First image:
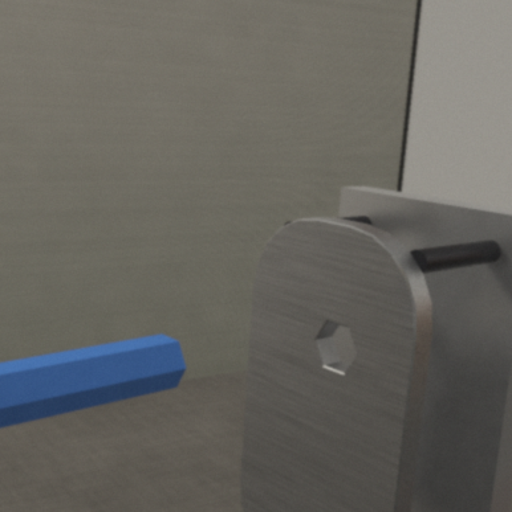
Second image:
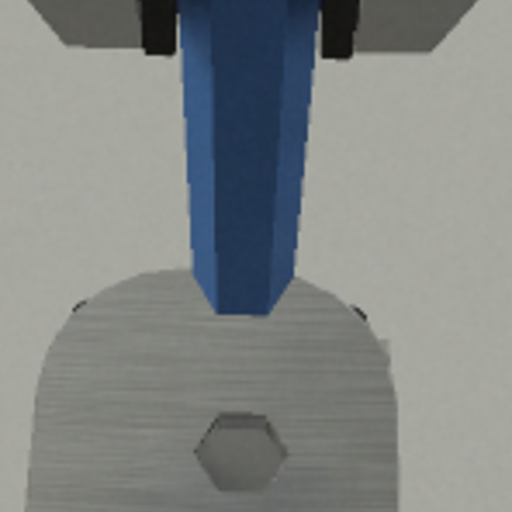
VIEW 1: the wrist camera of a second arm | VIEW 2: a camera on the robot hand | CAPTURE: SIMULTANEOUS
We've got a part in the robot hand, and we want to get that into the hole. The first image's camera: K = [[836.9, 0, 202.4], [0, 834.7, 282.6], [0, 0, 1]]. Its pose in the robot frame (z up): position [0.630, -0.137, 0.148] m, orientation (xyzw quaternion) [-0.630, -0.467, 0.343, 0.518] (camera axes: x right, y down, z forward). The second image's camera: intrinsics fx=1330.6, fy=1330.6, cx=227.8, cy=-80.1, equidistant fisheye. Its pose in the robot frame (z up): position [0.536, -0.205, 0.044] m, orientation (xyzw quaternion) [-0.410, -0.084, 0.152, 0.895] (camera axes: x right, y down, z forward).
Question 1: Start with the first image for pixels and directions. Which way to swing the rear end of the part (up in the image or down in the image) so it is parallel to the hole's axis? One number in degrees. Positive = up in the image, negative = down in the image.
0.0
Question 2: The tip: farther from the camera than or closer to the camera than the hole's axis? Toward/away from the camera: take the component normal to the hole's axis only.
closer
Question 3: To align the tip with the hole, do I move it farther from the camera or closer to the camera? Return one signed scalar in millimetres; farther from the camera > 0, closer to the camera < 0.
1.4
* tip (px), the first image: [169, 360]
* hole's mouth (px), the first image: [335, 347]
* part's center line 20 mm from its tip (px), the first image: [70, 380]
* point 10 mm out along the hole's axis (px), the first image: [301, 354]
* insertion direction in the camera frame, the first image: [0.77, -0.11, 0.62]
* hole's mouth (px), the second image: [242, 452]
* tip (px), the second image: [243, 275]
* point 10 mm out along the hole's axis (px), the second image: [243, 427]
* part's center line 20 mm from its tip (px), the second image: [245, 175]
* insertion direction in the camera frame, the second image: [0.00, 0.65, 0.76]
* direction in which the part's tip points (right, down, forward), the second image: [0.00, 0.65, 0.76]
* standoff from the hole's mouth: 43.6 mm
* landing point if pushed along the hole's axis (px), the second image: [239, 420]
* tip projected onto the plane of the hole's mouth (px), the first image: [335, 326]
